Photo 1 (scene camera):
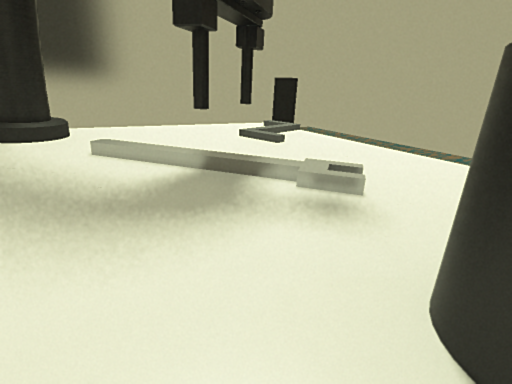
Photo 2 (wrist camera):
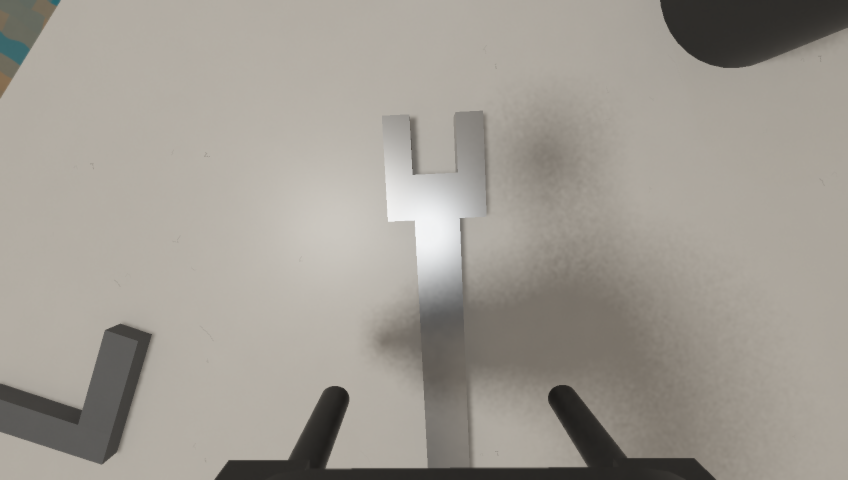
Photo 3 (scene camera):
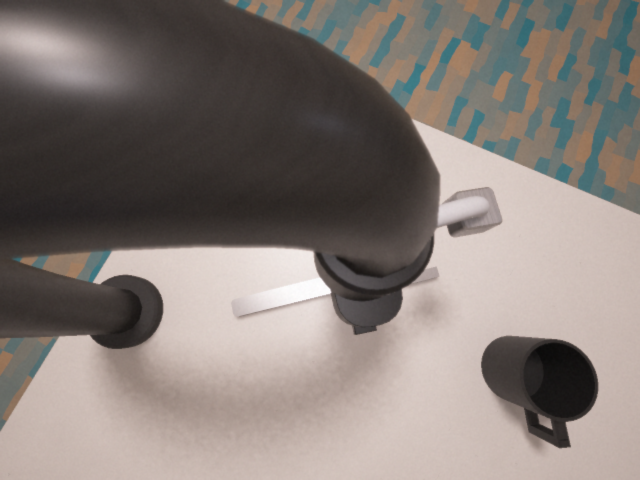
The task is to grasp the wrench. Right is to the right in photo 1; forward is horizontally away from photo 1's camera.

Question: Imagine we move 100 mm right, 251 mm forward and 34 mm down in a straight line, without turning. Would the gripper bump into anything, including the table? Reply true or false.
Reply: false
